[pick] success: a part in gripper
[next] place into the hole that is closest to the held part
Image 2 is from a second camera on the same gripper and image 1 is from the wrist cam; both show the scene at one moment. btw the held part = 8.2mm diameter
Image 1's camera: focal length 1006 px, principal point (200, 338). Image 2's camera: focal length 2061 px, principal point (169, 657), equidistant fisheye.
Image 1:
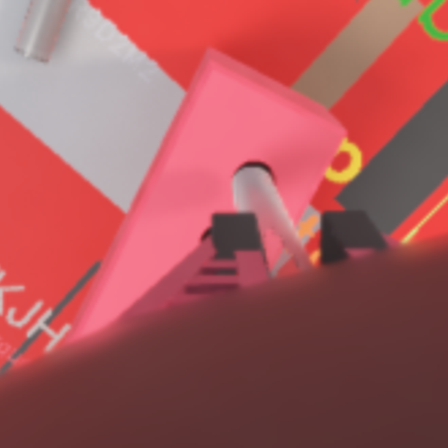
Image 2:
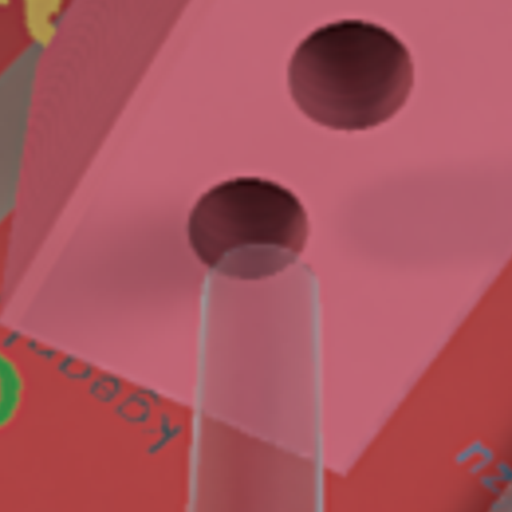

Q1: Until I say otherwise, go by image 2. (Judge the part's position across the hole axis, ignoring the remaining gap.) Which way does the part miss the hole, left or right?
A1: right
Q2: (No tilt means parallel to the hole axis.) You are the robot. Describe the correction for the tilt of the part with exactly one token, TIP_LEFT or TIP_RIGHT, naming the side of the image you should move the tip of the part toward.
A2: TIP_LEFT
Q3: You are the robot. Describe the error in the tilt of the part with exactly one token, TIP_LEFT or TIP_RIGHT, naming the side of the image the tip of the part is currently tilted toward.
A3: TIP_RIGHT
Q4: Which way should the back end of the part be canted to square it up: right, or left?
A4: It should be canted right.
